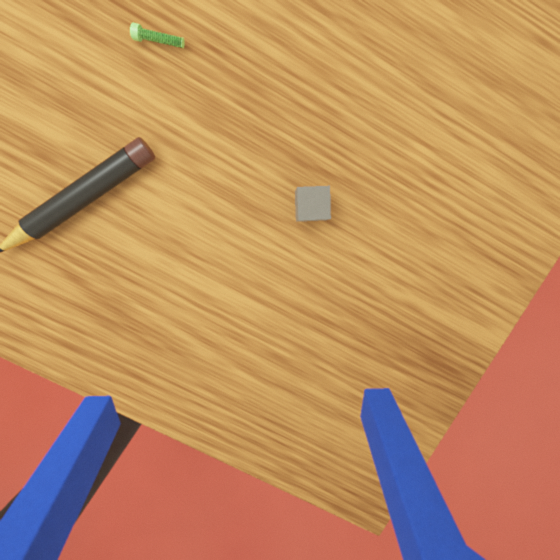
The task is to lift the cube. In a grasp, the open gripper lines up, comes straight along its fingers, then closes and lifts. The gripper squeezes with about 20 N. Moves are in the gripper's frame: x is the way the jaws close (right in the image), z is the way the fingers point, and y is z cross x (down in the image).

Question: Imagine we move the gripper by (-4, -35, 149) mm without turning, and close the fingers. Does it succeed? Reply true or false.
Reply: false

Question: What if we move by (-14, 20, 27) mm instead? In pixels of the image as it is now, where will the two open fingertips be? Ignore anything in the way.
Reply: (119, 392) and (307, 387)

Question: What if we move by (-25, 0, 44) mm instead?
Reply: (98, 328) and (279, 324)

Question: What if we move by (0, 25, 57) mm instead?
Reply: (173, 352) and (328, 349)
